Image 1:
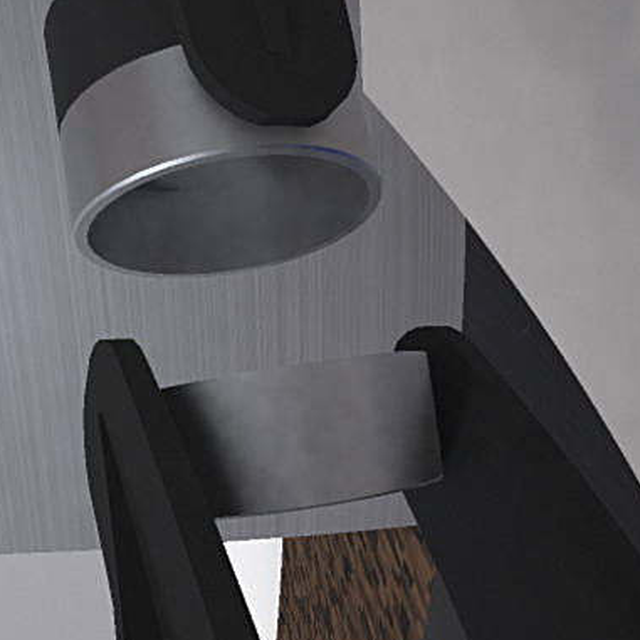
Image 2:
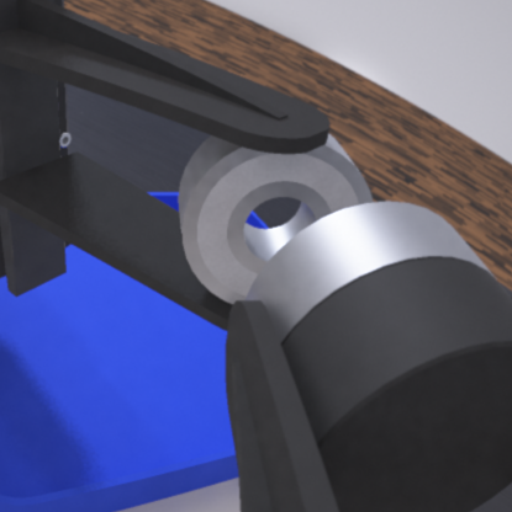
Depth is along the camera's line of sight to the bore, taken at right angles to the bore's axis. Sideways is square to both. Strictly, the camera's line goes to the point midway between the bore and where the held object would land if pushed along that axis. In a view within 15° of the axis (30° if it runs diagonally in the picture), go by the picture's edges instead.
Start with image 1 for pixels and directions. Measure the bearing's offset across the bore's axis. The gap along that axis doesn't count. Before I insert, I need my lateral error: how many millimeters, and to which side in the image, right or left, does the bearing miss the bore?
1.8 mm, right

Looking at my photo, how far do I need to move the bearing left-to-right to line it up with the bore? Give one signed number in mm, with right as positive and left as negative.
-1.8 mm

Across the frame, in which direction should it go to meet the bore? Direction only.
left

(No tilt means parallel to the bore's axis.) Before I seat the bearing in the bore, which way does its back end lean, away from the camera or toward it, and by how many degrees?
Away from the camera, by 8.2 degrees.

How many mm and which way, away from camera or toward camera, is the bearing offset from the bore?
7.5 mm toward the camera.

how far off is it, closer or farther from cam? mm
closer, 7.5 mm
